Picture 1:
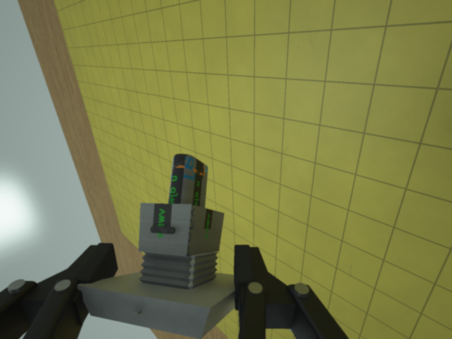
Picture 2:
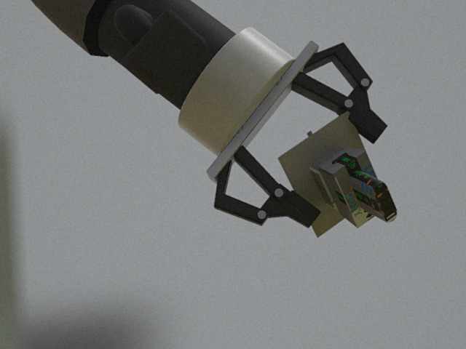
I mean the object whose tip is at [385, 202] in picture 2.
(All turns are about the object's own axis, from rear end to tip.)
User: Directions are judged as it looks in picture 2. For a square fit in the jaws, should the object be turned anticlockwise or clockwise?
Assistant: anticlockwise
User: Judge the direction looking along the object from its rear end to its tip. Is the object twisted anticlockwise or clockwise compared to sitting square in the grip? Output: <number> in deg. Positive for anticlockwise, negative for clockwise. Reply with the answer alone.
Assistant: 18
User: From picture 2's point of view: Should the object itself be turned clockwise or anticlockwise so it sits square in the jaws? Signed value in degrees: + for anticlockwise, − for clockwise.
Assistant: 18
